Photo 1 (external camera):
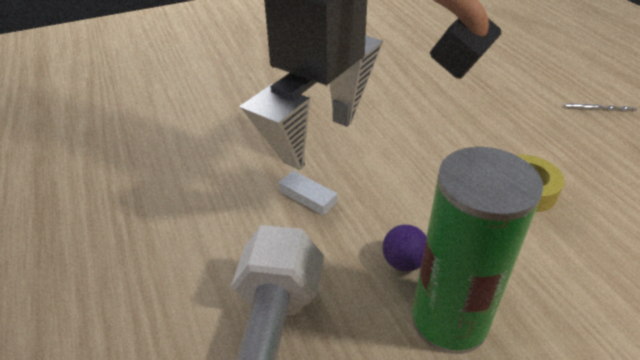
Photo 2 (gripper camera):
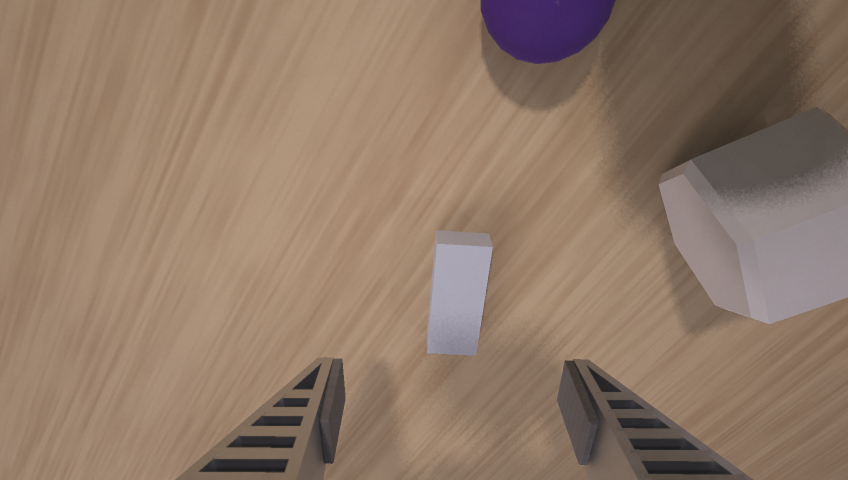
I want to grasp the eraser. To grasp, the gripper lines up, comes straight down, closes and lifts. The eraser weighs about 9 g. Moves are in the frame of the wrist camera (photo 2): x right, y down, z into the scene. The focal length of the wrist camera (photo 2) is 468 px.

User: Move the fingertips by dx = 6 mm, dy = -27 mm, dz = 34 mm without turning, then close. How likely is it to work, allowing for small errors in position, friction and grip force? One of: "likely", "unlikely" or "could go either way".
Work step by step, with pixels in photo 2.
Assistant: Open fingertips: [379, 273] and [550, 275]
Their height above the table: 20 mm
Way in: clear.
Between the pads: nothing. They close 9 mm short of it.
Answer: unlikely
